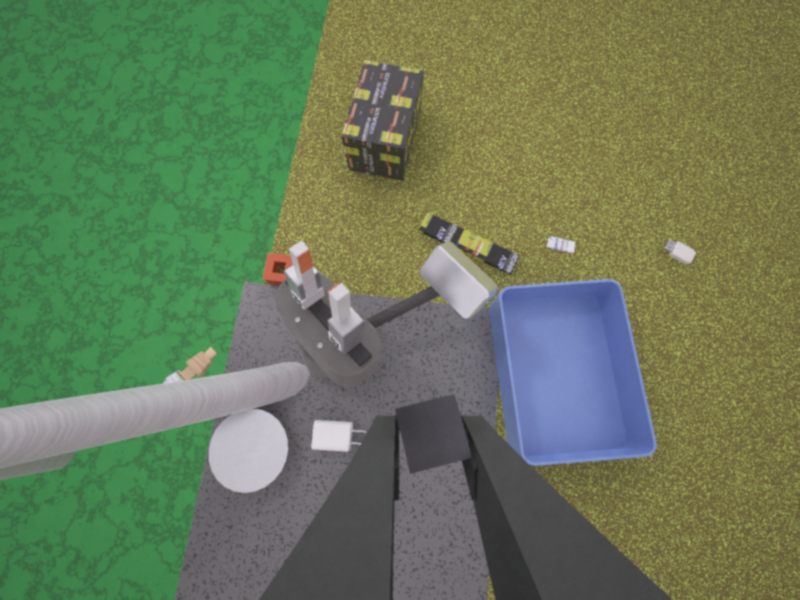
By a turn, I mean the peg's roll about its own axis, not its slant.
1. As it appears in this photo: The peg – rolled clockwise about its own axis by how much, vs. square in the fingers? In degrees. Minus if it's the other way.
-13.8

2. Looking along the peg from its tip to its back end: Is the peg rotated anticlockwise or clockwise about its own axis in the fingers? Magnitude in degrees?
13.8 degrees clockwise

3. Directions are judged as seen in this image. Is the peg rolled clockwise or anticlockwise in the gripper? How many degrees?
13.8 degrees anticlockwise
